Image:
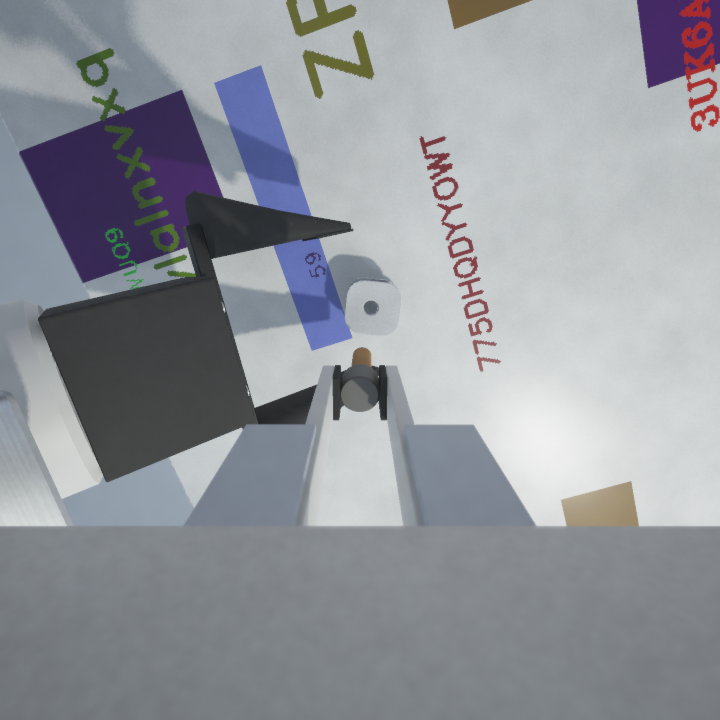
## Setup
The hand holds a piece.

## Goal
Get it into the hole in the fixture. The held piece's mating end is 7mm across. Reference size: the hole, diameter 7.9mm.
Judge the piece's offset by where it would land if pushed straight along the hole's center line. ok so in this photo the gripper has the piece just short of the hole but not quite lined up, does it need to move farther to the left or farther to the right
farther to the right
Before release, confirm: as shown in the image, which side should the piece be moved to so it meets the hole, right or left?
Right
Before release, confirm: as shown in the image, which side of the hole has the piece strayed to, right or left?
Left
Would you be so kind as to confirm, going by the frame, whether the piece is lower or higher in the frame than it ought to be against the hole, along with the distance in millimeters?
Lower, 4.1 mm
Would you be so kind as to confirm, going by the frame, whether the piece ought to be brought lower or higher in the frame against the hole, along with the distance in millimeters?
Higher, 4.1 mm
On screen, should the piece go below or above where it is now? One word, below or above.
above
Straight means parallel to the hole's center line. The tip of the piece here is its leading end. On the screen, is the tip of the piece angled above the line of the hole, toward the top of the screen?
Yes
